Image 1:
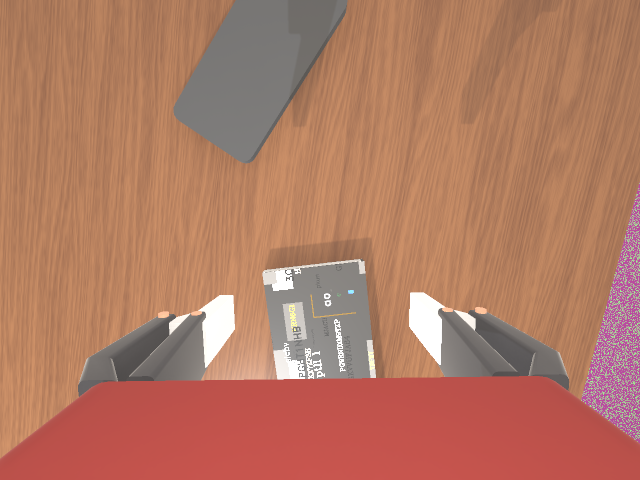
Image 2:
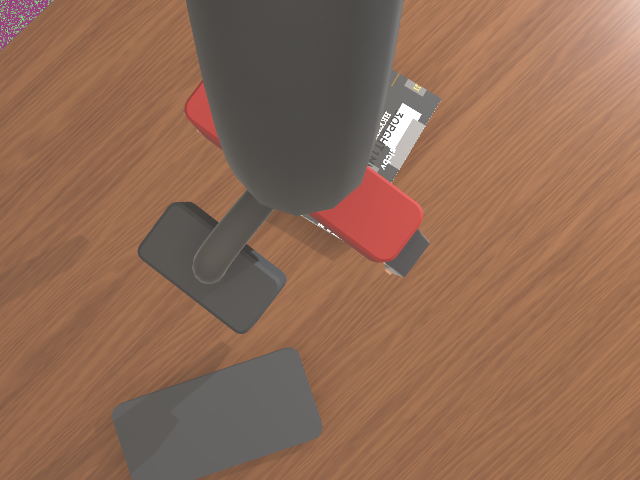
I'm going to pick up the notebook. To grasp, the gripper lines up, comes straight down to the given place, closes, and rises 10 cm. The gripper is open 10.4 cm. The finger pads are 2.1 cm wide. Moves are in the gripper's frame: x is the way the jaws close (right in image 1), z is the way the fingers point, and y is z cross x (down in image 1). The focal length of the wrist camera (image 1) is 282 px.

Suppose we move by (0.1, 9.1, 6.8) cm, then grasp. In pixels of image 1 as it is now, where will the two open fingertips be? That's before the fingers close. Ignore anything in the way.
(264, 385) and (384, 384)

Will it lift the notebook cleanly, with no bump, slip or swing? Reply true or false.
true

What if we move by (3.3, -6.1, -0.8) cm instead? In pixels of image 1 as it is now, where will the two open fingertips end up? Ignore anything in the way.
(285, 207) and (477, 204)

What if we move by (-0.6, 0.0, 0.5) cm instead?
(227, 309) and (397, 307)

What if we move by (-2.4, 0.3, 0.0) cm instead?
(194, 318) and (369, 316)

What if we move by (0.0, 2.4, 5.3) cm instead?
(256, 317) and (387, 315)

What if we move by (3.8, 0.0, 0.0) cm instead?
(297, 311) and (473, 309)

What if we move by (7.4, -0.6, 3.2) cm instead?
(352, 285) and (500, 283)

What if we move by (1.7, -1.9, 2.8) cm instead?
(269, 270) and (421, 268)

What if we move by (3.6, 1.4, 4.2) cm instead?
(300, 309) and (439, 307)
